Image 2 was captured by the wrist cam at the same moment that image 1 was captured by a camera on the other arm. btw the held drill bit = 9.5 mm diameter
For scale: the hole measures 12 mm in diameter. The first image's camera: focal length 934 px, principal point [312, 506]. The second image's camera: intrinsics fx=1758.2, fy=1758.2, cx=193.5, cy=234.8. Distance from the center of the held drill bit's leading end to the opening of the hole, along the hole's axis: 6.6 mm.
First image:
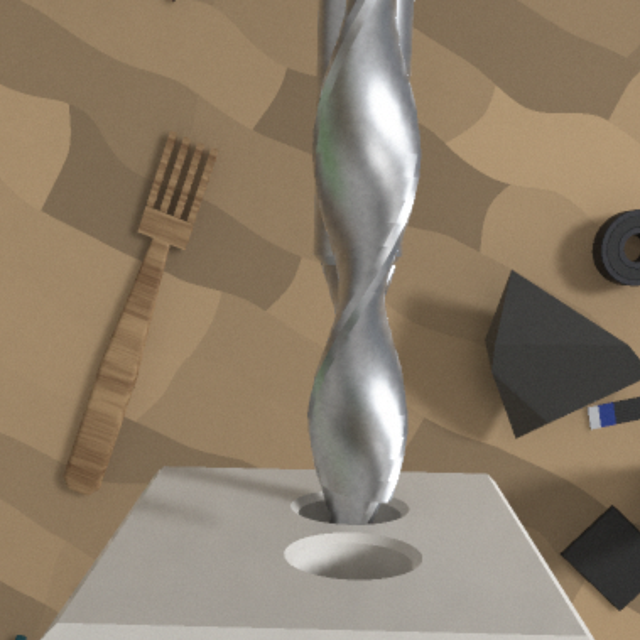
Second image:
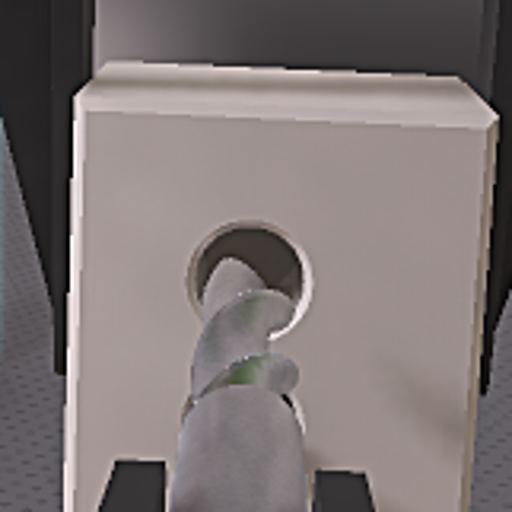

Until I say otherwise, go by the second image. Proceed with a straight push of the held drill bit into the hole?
Yes. It's lined up and straight, so slide it straight in.
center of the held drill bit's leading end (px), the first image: [355, 490]
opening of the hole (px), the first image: [353, 554]
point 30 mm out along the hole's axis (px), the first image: [363, 239]
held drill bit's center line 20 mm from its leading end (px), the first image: [362, 278]
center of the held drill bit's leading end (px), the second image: [248, 296]
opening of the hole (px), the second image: [249, 282]
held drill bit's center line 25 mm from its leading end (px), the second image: [245, 357]
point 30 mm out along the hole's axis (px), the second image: [246, 353]
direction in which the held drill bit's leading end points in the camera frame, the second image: [0.04, -0.19, 0.98]
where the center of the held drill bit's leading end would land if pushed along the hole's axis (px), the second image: [249, 282]
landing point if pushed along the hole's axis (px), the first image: [353, 554]
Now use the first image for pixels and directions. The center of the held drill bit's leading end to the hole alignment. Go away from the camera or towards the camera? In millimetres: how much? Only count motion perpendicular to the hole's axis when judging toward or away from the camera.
0.0 mm
